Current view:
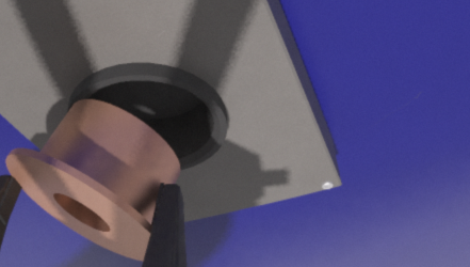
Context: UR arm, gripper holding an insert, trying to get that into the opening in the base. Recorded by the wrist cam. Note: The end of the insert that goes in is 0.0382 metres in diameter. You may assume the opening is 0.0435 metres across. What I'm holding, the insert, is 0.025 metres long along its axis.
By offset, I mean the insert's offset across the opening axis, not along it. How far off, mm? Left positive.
6.6 mm
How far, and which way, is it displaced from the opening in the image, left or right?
6.6 mm left
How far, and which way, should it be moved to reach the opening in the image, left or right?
6.6 mm right
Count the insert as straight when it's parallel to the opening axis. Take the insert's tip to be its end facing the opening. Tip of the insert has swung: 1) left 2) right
2
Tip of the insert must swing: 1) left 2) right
1
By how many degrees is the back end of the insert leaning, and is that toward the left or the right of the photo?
25°, toward the left.
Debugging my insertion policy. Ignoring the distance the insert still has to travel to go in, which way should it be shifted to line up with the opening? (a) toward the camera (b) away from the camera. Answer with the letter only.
b
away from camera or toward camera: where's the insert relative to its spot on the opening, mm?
toward camera, 4.3 mm
